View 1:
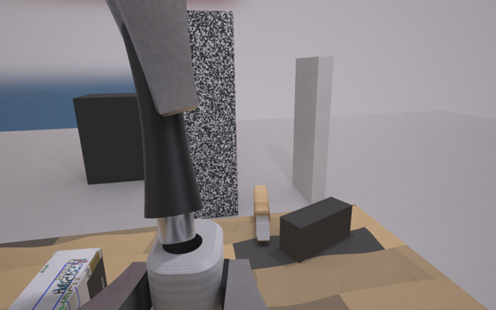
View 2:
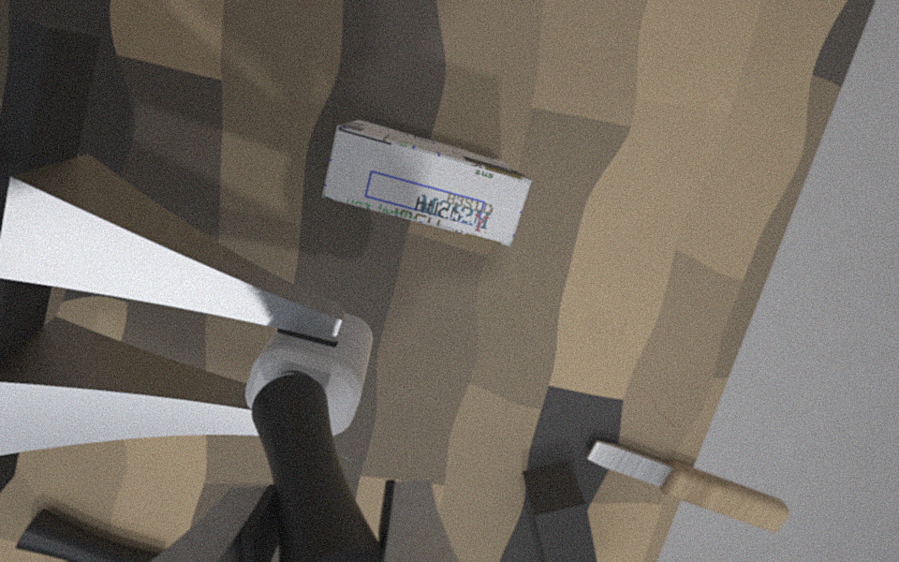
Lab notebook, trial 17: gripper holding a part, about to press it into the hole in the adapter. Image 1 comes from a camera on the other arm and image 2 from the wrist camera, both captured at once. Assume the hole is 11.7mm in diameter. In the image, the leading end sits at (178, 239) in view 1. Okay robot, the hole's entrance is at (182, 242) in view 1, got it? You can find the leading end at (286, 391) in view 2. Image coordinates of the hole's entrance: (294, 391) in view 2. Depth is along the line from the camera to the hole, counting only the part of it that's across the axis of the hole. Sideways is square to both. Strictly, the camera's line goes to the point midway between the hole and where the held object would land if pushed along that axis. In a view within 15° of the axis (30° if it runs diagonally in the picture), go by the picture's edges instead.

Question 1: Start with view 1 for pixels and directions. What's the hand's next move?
Swing the part's rear end 2 degrees right and 20 degrees closer to the camera, pivoting on its leading end. Move the part 1 mm right and 2 mm farther from the camera. Then push it straight in.
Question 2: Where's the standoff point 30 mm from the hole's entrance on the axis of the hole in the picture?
(173, 143)
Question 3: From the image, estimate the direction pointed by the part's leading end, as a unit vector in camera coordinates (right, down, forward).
[0.14, 0.99, -0.03]
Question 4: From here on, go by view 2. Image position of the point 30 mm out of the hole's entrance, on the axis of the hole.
(258, 471)
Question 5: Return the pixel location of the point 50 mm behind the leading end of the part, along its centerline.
(324, 541)
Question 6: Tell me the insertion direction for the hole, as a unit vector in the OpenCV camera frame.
[-0.05, -0.31, 0.95]
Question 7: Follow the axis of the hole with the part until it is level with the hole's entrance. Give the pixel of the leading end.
(288, 386)
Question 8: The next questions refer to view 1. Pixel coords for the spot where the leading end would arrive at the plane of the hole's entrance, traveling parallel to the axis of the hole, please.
(178, 245)
